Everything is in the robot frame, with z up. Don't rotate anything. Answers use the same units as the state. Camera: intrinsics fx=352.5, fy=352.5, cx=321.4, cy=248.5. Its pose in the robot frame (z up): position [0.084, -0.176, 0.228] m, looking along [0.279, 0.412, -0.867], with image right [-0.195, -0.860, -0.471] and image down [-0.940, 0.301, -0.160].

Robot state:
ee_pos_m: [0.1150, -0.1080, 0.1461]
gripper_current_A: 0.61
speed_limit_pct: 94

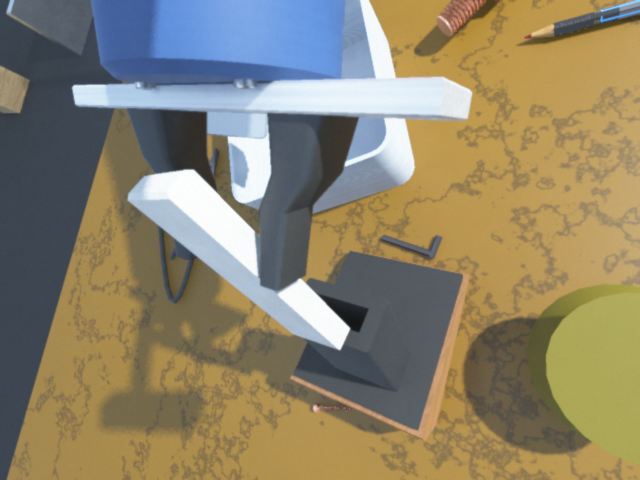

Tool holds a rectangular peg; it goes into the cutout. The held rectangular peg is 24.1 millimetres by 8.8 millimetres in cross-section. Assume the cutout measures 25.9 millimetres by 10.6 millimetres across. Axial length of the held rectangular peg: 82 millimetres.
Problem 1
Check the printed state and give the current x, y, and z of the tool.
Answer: [0.1150, -0.1080, 0.1461]
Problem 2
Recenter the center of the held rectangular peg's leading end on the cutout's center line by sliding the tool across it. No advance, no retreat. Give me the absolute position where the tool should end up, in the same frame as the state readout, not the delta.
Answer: [0.1234, -0.1130, 0.1418]
